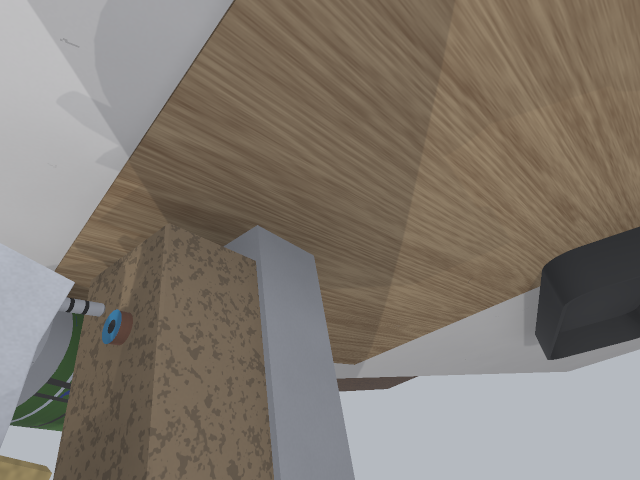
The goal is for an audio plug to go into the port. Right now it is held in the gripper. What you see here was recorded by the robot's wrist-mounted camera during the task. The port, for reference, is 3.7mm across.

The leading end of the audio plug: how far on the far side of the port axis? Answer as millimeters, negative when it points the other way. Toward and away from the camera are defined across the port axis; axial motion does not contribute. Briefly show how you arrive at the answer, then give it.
Leading end at (102,310), port at (111,326)
Gap along the axis ≈ 2.1 mm
Pushed straight in, it lands at (110,311)
Its miss has a component of 5.9 px further from the camera
Scale that way ≈ 1.68 px/mm
Offset = 5.9 / 1.68 = 3.5 mm
Final answer: +3.5
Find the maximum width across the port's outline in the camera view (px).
15 px
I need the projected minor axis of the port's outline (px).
6 px
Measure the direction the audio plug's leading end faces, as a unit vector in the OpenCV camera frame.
[0.57, 0.30, 0.76]
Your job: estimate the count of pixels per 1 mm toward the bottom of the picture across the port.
4.0
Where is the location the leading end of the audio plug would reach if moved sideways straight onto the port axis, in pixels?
(103,325)
